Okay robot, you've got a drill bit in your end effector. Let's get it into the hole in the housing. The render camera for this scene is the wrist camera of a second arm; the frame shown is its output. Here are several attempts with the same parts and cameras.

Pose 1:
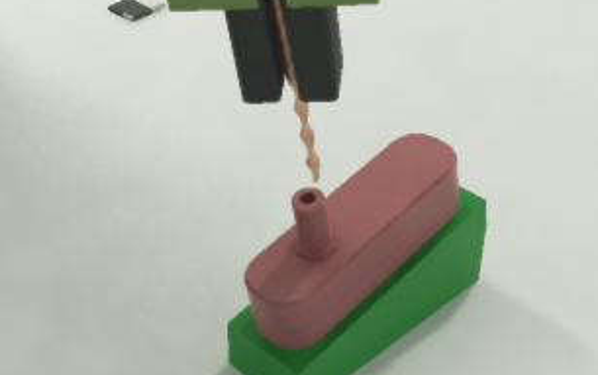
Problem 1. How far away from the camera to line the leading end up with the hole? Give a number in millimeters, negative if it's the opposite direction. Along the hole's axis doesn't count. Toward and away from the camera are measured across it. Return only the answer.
2.6
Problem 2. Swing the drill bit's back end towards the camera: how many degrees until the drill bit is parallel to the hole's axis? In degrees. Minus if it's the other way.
0.4
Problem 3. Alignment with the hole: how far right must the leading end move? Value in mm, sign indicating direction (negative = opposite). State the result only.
-2.9
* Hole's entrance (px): [307, 198]

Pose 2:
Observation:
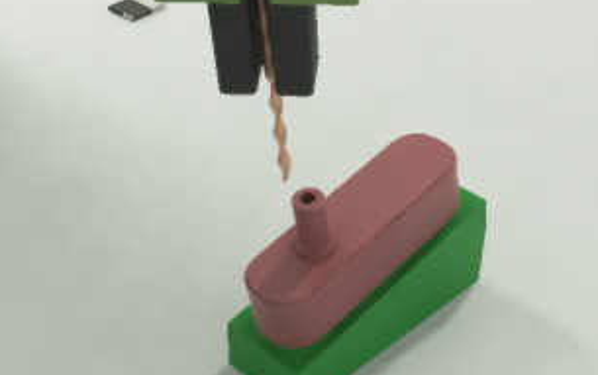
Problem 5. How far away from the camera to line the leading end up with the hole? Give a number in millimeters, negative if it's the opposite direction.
-2.4
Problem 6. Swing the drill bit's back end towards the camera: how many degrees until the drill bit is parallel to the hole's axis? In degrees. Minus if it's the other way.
5.9
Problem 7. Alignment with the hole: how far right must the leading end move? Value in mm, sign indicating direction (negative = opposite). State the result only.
4.4
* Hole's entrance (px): [307, 198]

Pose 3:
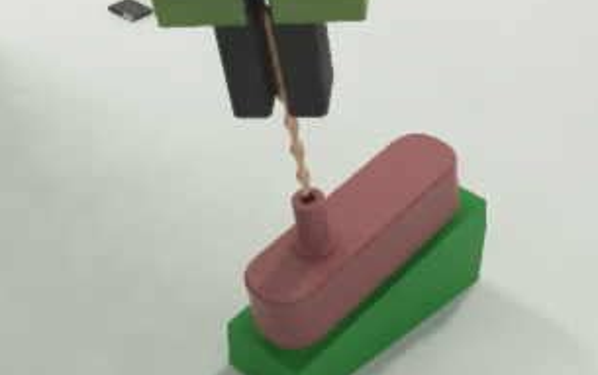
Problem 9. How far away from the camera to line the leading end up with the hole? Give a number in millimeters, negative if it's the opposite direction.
4.8
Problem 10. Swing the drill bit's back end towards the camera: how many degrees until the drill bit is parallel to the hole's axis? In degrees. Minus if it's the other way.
0.3
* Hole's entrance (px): [307, 198]

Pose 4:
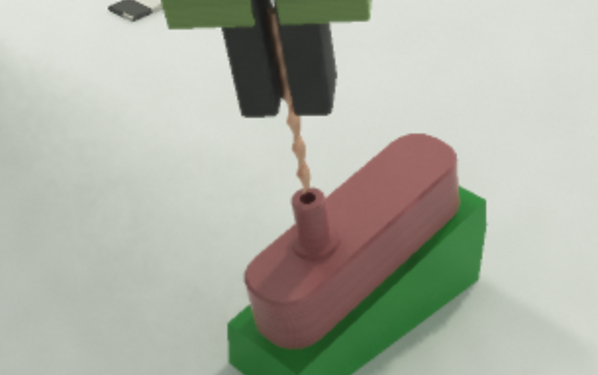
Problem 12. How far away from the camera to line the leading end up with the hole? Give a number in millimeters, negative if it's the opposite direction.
0.0
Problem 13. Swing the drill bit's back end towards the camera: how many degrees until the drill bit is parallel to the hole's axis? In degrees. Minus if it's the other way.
0.0
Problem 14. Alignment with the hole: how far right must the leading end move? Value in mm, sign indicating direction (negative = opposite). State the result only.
0.0
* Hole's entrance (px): [307, 198]
